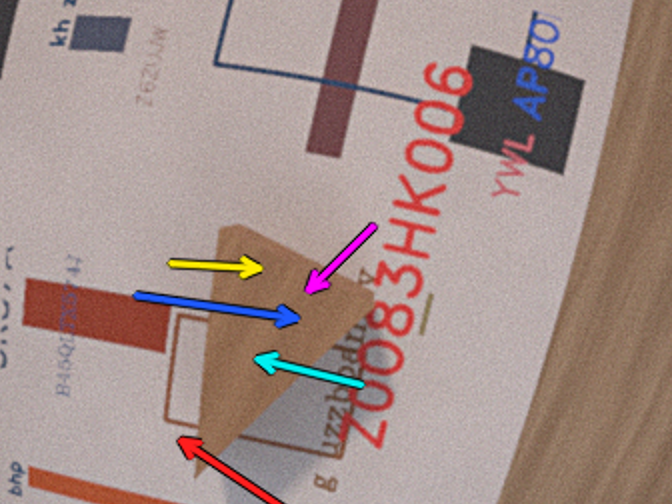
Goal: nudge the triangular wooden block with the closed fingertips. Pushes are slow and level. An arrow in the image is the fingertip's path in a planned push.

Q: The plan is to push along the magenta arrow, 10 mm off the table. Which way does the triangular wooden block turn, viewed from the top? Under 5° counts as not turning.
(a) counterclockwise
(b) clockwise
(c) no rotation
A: c
